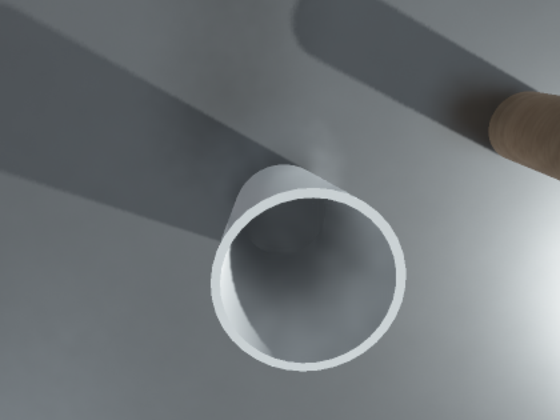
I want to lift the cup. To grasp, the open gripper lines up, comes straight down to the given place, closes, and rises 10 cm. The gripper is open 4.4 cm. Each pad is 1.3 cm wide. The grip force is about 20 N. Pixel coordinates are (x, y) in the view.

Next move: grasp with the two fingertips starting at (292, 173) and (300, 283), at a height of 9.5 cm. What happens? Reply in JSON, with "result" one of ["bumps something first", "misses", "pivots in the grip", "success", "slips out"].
{"result": "success"}
